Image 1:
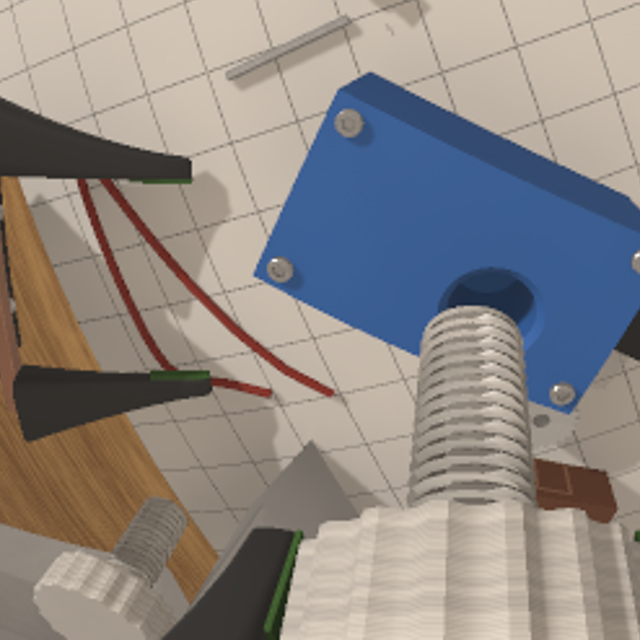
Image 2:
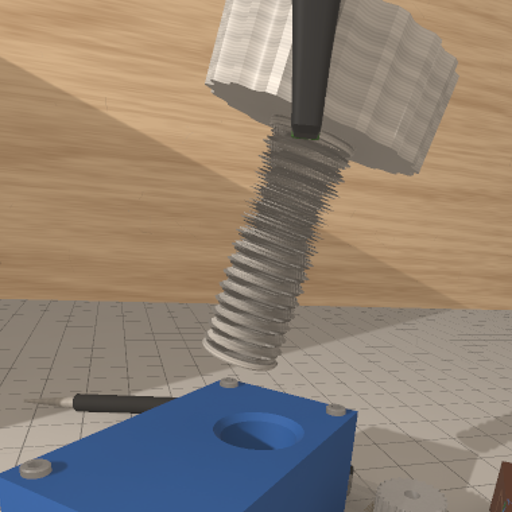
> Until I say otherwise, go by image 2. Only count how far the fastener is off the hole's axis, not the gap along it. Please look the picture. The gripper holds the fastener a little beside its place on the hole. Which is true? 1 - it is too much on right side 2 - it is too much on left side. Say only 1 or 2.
2
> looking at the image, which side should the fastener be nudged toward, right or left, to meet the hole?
right
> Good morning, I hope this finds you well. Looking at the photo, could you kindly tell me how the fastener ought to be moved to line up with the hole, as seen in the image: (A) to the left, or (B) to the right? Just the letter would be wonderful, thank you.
B
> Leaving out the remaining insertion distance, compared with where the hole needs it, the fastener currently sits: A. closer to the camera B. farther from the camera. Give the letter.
A
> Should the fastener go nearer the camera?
No
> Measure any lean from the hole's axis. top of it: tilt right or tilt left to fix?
left
